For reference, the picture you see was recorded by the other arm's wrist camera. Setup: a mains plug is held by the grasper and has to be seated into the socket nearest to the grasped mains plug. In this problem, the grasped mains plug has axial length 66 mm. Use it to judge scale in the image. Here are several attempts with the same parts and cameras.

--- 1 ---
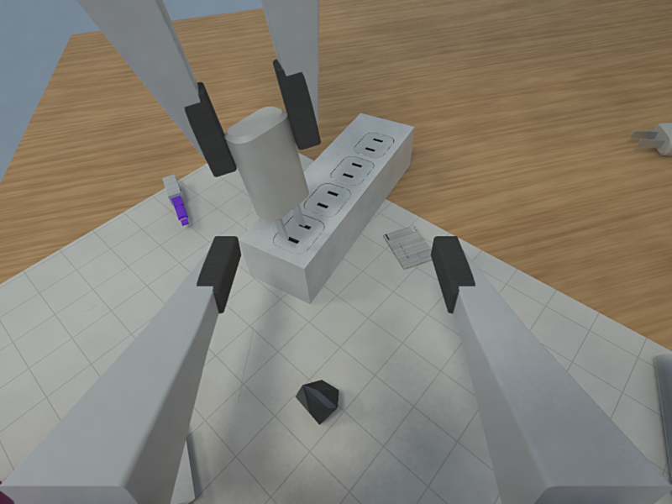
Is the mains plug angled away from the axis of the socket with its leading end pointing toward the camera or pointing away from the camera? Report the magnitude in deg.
Toward, 4.5°
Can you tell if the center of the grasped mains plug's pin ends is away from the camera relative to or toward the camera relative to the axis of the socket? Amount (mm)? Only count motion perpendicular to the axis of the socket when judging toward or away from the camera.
Toward, 8.8 mm
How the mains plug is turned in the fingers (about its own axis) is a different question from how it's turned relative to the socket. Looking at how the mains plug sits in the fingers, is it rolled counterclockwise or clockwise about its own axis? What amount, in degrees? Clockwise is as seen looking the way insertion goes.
Counterclockwise, 29.9°
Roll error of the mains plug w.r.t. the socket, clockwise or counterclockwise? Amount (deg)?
Clockwise, 12.9°
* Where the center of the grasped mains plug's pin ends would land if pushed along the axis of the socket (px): (295, 245)

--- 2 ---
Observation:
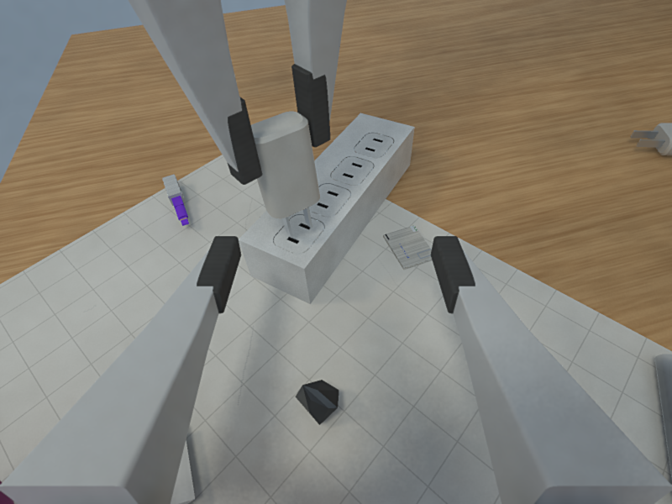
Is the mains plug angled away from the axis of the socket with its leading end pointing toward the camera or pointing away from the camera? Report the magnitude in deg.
Toward, 3.0°
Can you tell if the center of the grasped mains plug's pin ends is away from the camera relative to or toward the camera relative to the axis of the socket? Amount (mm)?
Toward, 3.8 mm
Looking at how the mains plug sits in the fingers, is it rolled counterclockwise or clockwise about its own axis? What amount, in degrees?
Clockwise, 9.4°
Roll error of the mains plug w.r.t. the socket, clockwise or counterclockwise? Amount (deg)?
Clockwise, 29.0°
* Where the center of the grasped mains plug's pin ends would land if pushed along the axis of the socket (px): (300, 237)

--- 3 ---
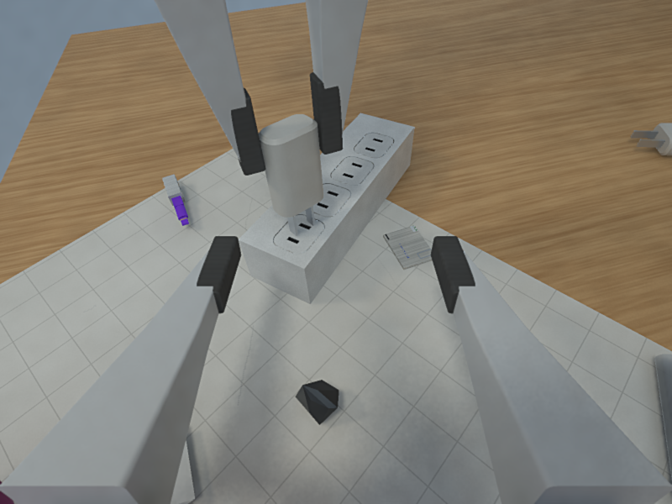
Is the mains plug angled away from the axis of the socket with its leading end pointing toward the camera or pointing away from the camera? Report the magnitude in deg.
Toward, 3.0°
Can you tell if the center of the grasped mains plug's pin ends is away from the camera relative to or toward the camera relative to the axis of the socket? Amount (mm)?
Away, 3.1 mm
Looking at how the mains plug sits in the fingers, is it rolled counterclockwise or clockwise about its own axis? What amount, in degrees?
Counterclockwise, 18.2°
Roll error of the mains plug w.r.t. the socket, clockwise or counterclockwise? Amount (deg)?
Clockwise, 19.6°
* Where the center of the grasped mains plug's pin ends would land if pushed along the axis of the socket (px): (302, 228)

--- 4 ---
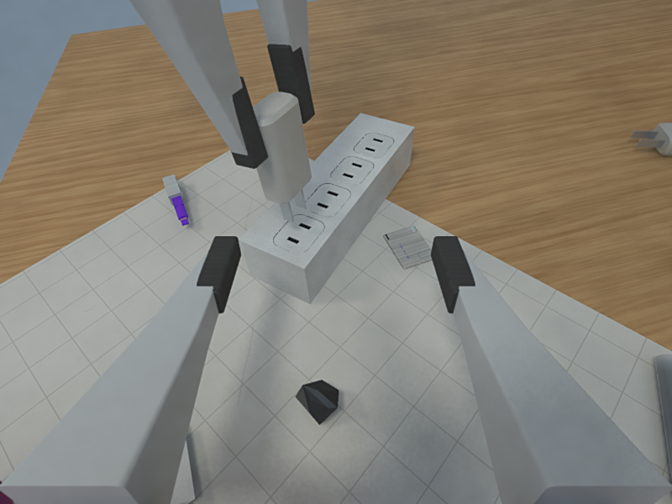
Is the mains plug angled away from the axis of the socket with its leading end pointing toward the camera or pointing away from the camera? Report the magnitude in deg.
Toward, 2.4°
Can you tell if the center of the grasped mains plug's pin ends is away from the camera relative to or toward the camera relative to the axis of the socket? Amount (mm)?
Away, 4.9 mm
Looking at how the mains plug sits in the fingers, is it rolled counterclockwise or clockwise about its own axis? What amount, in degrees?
0.0°
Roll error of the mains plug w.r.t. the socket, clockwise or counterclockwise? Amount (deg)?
0.0°
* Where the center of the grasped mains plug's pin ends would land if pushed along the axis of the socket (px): (297, 227)

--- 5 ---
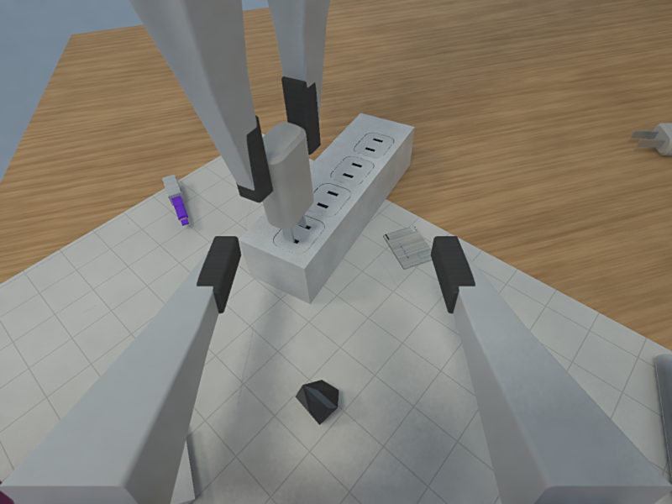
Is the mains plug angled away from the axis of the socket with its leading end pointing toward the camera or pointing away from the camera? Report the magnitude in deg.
Away, 4.0°
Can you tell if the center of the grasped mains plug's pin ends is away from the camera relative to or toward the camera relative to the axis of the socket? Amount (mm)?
Toward, 1.1 mm
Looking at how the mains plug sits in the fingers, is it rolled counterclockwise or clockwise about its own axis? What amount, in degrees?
Counterclockwise, 0.1°
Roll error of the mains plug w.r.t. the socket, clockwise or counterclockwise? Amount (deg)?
0.0°
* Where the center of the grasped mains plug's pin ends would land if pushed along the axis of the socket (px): (296, 235)

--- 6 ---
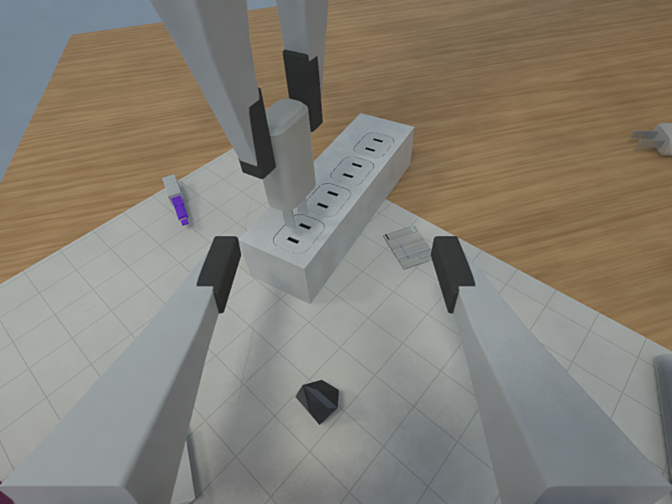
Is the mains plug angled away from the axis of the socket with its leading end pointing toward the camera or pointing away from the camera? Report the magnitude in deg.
0.0°
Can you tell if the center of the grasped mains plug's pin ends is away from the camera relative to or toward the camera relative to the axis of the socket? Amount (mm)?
0.0 mm
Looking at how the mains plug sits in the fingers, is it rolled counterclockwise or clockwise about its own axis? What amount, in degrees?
0.0°
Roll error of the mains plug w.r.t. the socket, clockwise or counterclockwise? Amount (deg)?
0.0°
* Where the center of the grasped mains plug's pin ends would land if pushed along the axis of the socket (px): (299, 233)

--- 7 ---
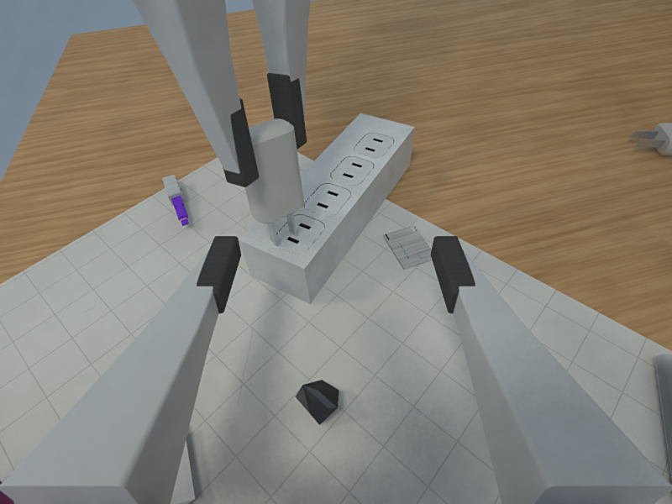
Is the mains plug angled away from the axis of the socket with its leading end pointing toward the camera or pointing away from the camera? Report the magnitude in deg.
Toward, 8.9°
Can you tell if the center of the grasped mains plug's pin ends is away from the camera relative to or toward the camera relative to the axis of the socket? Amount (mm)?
Toward, 2.6 mm
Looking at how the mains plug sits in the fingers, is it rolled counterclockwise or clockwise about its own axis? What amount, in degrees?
Clockwise, 22.7°
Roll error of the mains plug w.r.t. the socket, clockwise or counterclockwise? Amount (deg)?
Clockwise, 22.7°
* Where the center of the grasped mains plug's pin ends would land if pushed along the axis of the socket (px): (284, 239)
